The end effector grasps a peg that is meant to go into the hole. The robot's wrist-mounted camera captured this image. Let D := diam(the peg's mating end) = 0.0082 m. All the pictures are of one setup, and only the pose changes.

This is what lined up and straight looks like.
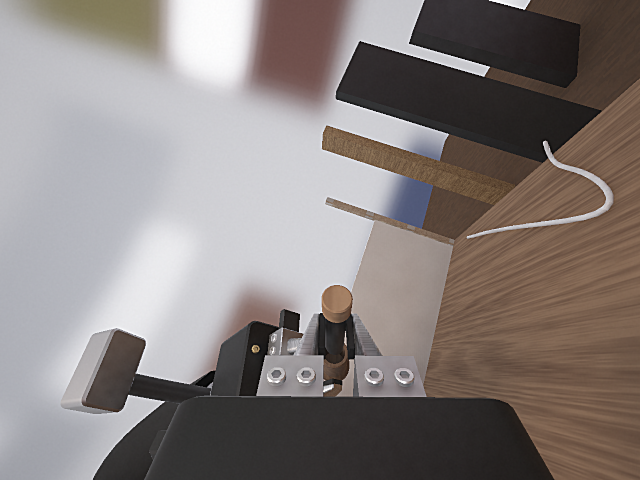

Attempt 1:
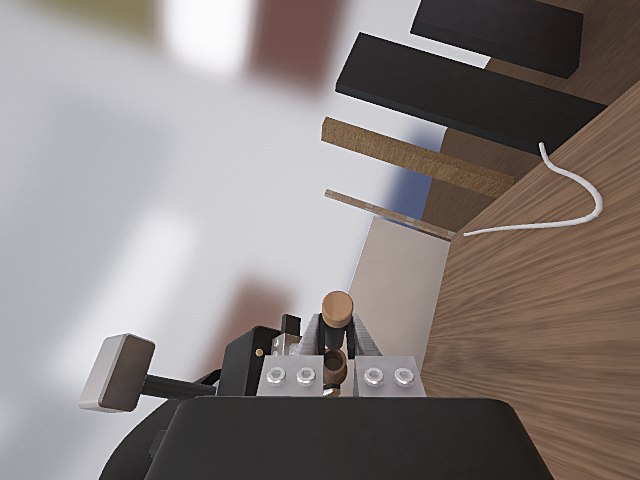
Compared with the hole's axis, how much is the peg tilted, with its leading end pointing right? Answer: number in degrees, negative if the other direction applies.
-1
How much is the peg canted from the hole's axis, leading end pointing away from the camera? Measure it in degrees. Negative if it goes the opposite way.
3
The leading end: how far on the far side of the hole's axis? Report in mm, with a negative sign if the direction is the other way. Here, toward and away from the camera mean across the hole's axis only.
1.8
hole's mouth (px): (333, 360)

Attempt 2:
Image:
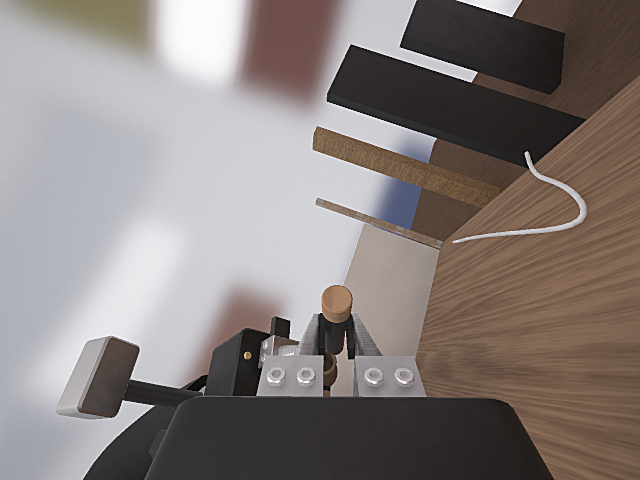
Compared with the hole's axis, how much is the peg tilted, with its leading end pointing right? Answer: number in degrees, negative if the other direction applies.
2
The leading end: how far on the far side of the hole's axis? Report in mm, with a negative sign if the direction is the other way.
0.8
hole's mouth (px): (323, 360)

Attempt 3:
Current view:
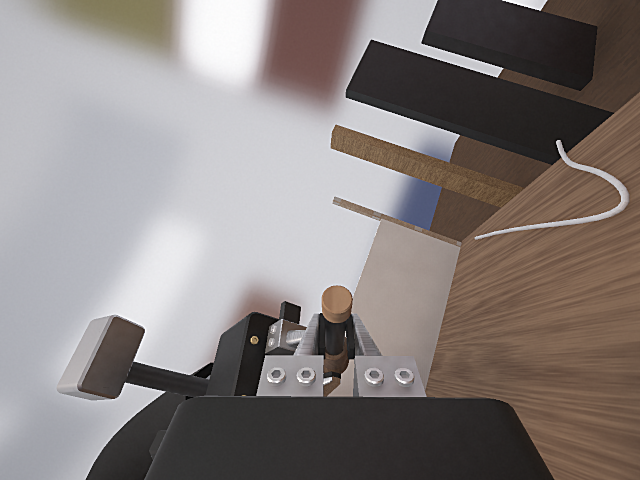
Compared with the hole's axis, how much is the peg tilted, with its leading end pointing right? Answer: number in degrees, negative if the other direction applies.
0
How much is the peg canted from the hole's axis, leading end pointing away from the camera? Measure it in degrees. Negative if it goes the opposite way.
0
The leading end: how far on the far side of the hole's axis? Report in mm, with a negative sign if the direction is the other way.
-1.3
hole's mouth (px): (333, 344)

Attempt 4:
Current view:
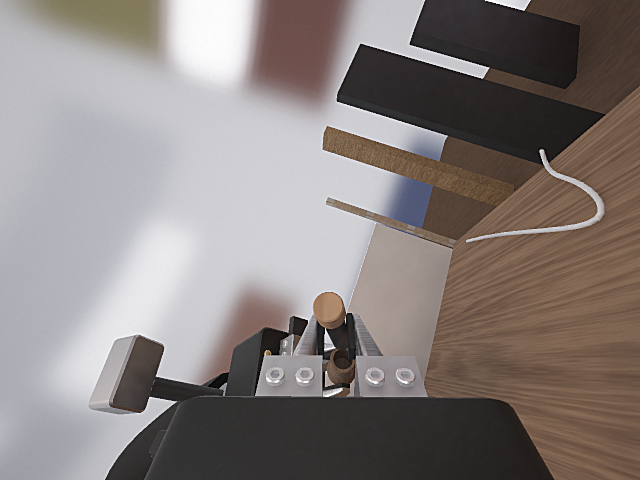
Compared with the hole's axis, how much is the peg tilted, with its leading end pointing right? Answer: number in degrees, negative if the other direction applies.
7
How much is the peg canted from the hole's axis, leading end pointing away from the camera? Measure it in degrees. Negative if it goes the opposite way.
7
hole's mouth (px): (343, 359)

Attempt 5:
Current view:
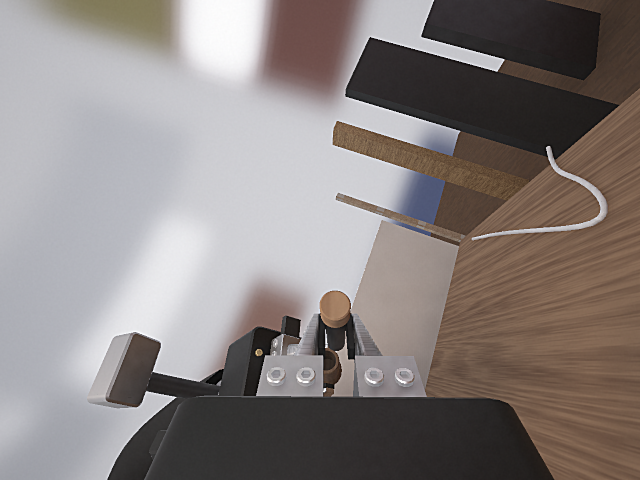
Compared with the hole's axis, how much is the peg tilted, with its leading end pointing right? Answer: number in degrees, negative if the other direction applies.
0
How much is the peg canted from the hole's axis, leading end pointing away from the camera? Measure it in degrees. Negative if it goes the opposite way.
4
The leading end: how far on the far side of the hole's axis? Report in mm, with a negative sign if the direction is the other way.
-0.4
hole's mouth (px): (326, 360)
